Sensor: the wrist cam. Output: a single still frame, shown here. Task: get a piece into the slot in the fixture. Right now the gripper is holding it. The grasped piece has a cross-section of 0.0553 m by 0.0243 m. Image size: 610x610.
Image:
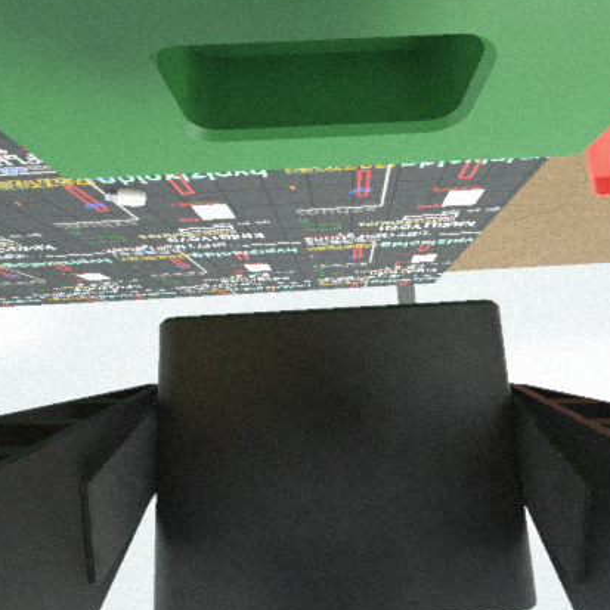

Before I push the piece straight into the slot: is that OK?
Yes. It's lined up and straight, so guide it straight in.

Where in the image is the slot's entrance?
[322, 96]

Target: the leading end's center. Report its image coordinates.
[330, 316]

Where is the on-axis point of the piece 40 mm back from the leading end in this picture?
[343, 561]

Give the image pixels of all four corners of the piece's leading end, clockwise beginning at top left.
[159, 317], [498, 298], [462, 316], [198, 331]

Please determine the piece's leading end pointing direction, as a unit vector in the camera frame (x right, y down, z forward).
[-0.06, -0.98, 0.21]

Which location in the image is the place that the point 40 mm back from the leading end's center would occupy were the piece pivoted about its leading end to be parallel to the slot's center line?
[342, 561]

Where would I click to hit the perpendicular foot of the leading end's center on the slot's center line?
[334, 317]

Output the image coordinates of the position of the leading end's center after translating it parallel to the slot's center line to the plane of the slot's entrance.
[319, 93]
